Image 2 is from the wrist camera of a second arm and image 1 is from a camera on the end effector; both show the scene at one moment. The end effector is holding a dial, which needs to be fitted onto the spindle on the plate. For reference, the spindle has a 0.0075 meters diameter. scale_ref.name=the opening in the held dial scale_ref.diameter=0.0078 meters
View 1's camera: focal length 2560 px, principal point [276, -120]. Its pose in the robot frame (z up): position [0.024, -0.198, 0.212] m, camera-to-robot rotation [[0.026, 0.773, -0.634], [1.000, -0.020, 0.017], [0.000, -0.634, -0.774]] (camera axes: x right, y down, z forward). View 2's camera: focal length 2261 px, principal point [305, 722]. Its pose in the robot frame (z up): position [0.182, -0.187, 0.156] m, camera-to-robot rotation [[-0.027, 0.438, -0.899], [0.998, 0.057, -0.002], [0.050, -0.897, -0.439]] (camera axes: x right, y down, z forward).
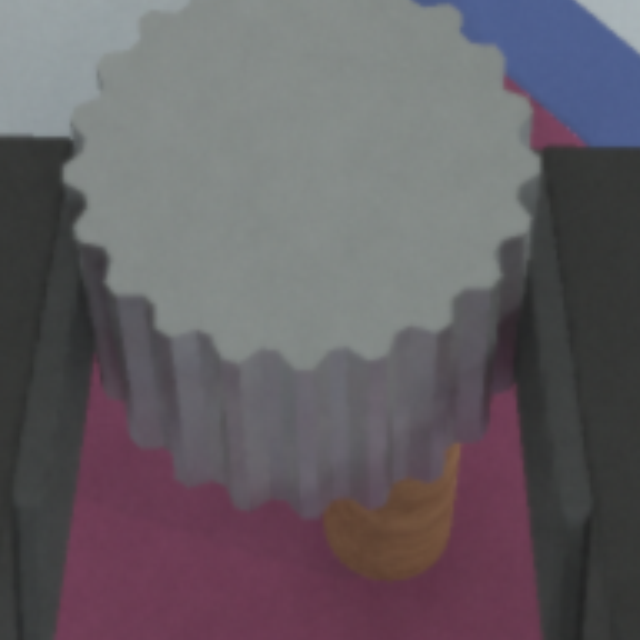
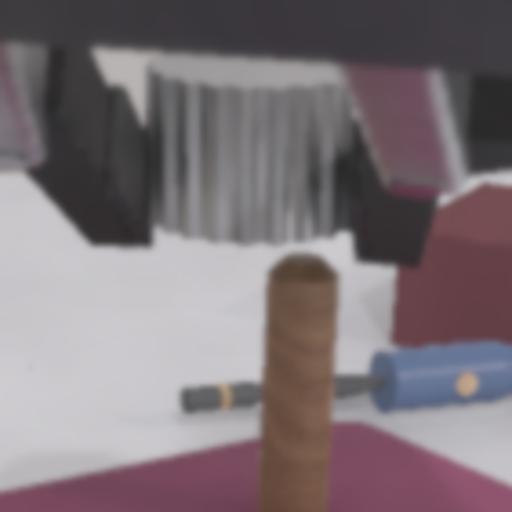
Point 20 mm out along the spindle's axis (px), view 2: [314, 53]
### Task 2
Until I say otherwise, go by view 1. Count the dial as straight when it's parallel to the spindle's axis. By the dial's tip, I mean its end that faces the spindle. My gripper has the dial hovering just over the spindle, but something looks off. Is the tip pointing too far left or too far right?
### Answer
Too far right.
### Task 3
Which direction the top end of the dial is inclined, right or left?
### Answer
It is inclined to the left.
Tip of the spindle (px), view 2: [304, 257]
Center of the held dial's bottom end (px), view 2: [253, 217]
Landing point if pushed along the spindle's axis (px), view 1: [306, 362]
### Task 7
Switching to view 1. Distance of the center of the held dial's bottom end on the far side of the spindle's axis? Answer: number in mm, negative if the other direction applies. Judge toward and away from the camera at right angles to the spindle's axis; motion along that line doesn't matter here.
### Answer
-4.6
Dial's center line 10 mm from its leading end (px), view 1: [303, 208]
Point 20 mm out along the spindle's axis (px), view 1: [422, 60]
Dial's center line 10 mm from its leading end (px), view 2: [254, 114]
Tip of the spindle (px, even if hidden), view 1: [405, 288]
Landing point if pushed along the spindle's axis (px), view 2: [251, 265]
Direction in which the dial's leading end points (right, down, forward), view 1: [0.03, 0.62, 0.79]
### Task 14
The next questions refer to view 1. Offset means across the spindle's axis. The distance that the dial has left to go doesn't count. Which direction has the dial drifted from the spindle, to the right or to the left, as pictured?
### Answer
It has drifted to the left.
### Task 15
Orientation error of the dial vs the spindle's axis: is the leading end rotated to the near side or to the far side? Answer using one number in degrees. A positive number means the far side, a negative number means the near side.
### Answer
1.2
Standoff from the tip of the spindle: 4.7 mm
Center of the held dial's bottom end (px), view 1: [307, 315]
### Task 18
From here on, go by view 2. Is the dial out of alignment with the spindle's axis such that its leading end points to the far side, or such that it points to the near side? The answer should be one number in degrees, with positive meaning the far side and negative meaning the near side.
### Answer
1.1
